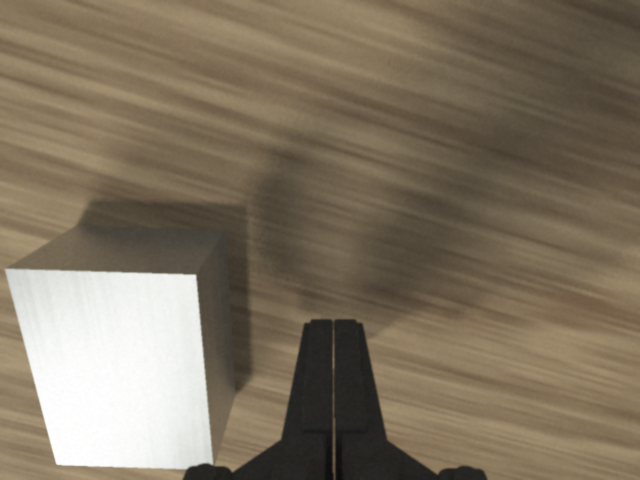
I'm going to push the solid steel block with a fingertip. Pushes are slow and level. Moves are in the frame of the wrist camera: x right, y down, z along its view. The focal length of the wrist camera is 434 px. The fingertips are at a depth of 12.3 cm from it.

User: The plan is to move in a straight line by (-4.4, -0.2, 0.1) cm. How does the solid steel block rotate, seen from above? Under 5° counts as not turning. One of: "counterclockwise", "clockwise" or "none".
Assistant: none

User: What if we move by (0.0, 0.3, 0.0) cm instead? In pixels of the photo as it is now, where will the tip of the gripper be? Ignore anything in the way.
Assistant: (333, 364)
